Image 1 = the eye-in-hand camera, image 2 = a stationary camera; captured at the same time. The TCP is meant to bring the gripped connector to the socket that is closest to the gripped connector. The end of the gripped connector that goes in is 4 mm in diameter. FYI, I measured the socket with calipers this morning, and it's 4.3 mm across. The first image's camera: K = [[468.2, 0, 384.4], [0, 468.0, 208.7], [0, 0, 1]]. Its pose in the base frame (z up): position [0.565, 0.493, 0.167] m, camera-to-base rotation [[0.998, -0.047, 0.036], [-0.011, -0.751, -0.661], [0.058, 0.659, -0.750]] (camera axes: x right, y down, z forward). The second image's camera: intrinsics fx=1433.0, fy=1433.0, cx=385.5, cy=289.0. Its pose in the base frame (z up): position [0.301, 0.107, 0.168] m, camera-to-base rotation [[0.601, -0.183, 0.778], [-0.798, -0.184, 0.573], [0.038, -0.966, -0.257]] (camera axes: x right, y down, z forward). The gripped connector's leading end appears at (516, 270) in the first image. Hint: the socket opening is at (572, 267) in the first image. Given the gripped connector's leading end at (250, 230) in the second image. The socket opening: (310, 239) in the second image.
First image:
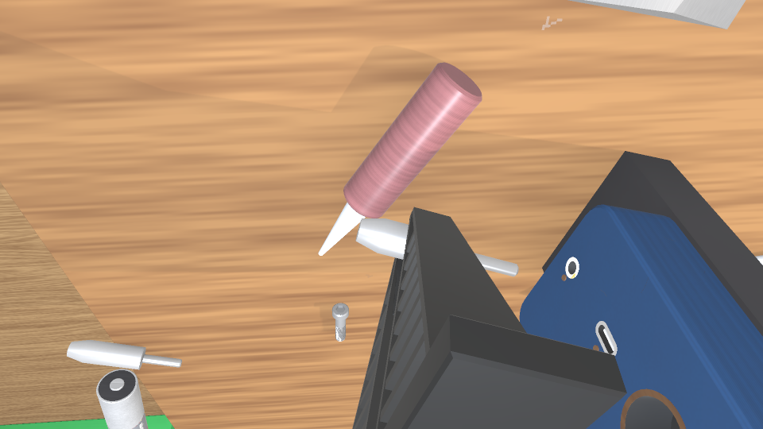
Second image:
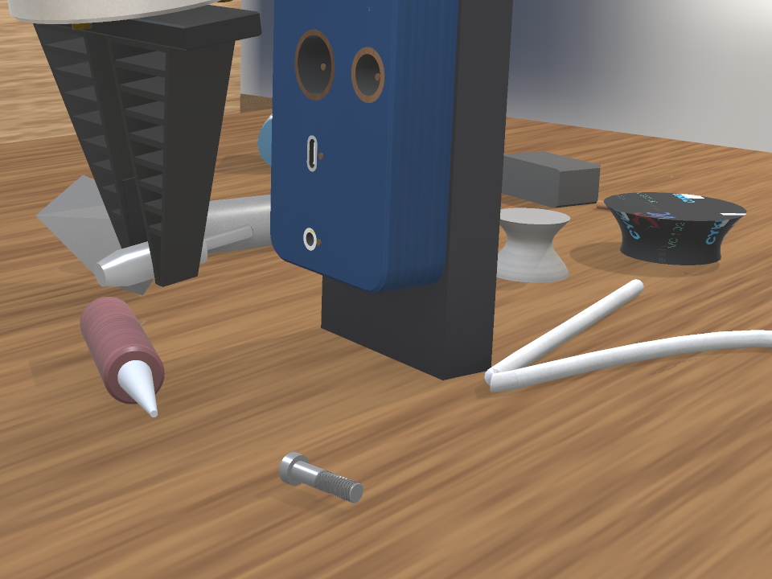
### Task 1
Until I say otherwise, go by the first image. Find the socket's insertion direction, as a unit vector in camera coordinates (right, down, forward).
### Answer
[0.96, 0.16, 0.21]

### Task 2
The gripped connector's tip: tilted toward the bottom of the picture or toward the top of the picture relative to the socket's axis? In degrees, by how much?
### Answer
6.1° down

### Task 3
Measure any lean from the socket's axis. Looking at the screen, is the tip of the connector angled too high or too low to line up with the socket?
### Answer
Too low

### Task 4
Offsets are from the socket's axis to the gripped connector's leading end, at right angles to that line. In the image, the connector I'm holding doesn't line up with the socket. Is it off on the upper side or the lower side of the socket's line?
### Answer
lower

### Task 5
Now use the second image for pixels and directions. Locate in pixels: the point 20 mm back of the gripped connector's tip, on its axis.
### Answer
(192, 247)

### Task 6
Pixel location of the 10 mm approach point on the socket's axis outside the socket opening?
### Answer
(282, 242)

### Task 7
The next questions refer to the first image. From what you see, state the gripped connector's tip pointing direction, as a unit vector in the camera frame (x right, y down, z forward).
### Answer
[0.96, 0.25, 0.09]

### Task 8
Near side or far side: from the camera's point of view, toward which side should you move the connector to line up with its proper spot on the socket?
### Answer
Far side

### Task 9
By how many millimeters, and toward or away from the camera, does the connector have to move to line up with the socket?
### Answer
3.7 mm away from the camera.

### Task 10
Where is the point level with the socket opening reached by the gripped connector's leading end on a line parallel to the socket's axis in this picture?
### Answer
(578, 279)

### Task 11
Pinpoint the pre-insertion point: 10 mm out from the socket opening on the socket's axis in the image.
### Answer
(544, 263)

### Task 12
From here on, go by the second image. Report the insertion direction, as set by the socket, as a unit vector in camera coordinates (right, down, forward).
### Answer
[0.79, -0.13, 0.60]

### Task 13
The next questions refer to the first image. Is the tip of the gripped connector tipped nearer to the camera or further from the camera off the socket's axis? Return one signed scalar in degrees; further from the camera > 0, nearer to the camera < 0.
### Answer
-6.4

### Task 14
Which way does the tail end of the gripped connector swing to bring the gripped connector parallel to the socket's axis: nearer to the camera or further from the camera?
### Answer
nearer

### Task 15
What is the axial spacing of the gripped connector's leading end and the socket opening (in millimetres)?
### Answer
21.3

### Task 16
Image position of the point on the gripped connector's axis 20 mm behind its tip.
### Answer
(454, 254)

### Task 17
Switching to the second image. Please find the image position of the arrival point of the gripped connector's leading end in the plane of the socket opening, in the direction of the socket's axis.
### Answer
(310, 222)

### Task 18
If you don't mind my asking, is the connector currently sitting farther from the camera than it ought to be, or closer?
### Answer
closer

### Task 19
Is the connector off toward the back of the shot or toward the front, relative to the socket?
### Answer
Toward the front
